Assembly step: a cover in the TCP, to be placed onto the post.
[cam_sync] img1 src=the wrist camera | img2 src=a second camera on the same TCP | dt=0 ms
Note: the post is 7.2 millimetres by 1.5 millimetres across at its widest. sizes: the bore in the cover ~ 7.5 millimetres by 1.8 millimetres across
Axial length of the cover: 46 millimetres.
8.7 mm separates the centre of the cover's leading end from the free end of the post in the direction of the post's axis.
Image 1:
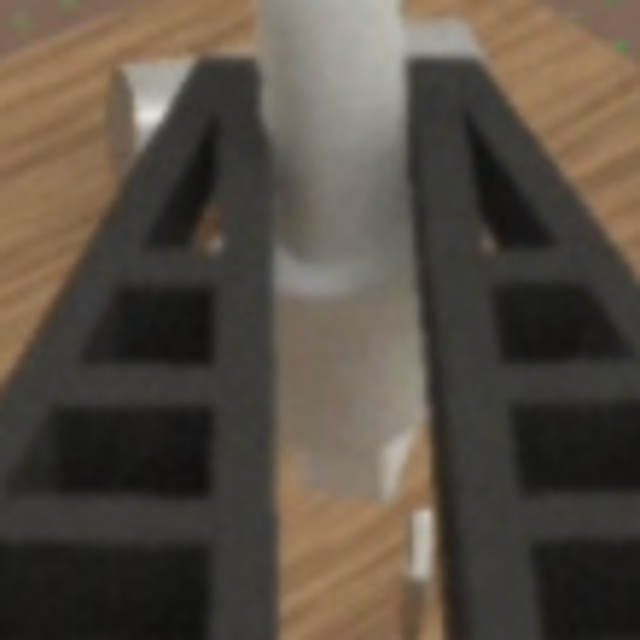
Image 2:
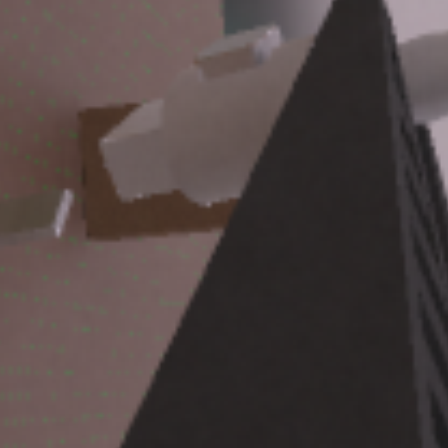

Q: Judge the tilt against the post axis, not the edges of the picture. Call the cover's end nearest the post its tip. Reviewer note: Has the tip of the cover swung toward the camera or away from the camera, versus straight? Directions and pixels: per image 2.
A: The tip has swung 10° away from the camera.
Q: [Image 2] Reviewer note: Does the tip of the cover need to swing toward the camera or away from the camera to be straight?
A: The tip needs to swing 10° toward the camera.
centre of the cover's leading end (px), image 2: (130, 151)
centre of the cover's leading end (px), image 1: (366, 429)
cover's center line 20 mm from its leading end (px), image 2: (301, 110)
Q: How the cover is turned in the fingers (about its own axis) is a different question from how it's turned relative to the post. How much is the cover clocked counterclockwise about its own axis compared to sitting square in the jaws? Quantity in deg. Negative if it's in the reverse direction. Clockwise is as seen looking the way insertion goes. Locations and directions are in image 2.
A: -19
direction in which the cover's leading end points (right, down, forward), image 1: [0.09, 0.81, 0.58]
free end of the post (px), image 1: (417, 542)
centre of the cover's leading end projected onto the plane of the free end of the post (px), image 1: (359, 516)
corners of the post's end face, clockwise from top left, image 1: (409, 506), (429, 508), (426, 579), (405, 578)
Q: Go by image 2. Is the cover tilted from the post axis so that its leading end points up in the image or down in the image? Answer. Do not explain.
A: down
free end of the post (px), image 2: (65, 211)
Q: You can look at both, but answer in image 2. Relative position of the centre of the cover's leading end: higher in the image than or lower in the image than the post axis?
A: higher
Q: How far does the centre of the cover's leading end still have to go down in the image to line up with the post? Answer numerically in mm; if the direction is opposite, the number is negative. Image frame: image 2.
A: 4.9
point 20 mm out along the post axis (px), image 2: (242, 176)
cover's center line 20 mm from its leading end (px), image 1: (349, 232)
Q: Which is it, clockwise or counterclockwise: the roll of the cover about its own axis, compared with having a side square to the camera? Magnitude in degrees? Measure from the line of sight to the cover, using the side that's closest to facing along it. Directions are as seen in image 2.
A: counterclockwise, 15 degrees
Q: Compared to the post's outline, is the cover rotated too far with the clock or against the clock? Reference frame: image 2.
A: with
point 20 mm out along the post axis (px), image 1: (439, 333)
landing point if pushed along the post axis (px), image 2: (55, 167)
